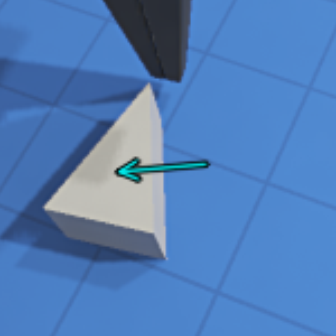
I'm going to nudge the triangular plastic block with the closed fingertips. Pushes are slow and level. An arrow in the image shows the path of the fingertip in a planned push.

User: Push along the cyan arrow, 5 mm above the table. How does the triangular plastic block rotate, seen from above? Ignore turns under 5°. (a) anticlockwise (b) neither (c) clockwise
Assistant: a

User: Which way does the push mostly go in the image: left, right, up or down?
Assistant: left

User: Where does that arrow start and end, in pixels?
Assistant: From [205, 164] to [119, 171]
